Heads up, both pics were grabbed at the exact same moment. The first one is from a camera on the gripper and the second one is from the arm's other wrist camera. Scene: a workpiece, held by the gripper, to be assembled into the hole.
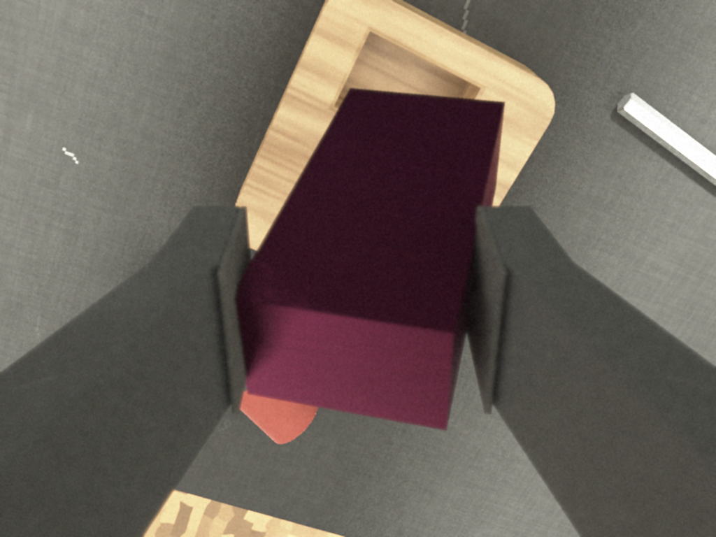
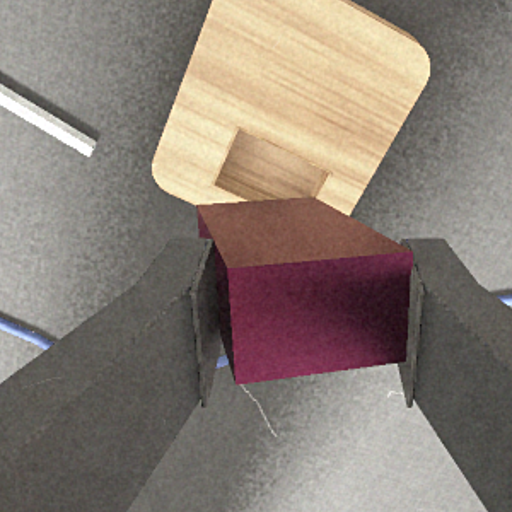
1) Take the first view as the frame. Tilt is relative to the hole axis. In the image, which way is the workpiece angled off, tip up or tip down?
Tip up
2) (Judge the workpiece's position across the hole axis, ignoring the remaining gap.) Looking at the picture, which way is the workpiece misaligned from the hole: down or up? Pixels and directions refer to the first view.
Up
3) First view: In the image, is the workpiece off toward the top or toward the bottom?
Top
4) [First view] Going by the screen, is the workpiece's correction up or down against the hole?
The correction is down on the screen.
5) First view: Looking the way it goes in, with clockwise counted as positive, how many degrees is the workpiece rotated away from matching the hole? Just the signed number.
-26
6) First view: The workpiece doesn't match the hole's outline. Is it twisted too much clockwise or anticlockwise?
anticlockwise
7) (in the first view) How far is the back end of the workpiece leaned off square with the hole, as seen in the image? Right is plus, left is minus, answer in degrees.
-15°
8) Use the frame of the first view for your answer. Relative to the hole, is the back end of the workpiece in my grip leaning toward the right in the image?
No
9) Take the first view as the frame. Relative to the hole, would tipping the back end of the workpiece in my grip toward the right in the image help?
Yes
